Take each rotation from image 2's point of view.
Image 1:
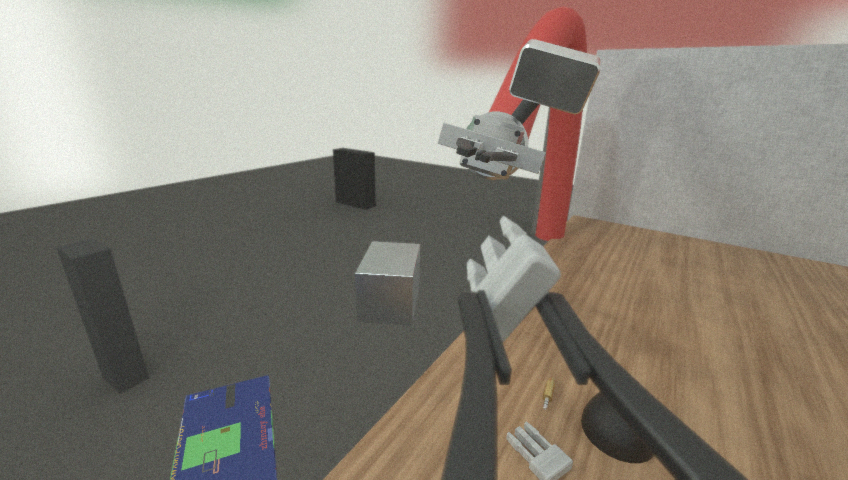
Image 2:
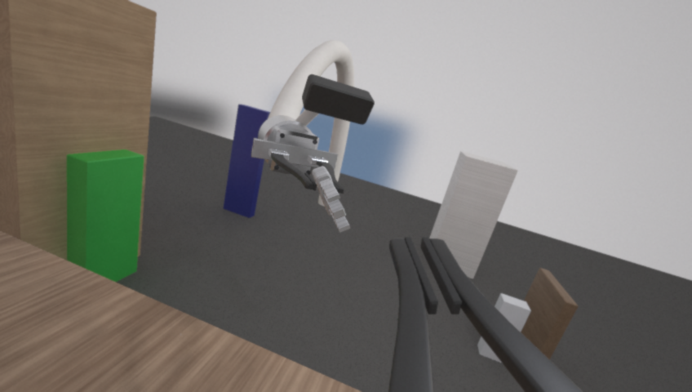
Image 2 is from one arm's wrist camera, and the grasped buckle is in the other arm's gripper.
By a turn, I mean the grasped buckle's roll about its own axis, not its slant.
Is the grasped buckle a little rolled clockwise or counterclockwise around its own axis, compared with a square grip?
counterclockwise
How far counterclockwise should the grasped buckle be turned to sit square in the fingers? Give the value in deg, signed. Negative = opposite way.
-32
